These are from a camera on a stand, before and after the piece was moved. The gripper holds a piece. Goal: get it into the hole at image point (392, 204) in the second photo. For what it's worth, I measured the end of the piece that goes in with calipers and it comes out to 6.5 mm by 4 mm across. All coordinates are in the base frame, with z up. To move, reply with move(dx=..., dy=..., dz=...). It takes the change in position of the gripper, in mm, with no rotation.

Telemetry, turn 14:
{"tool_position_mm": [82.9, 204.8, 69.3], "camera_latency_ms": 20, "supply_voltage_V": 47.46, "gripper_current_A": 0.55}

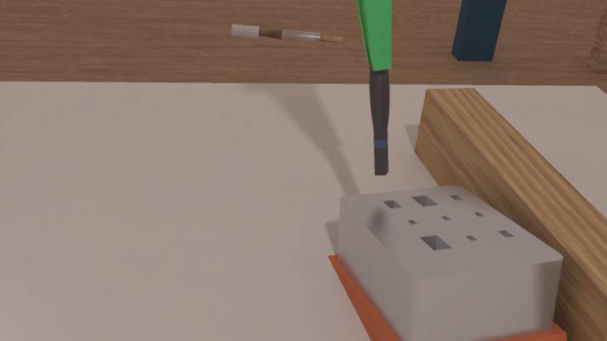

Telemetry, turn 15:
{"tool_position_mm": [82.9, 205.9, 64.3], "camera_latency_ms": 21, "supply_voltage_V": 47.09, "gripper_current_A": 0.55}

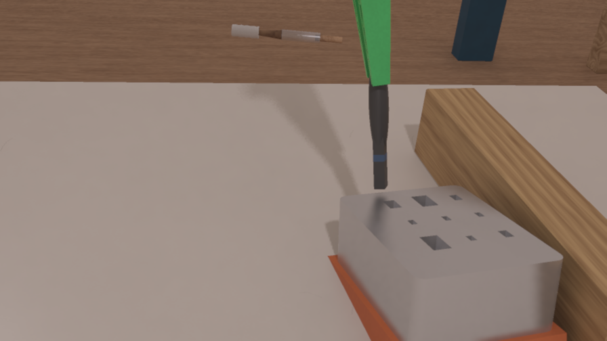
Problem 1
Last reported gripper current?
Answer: 0.55 A

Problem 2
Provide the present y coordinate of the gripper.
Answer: 205.9
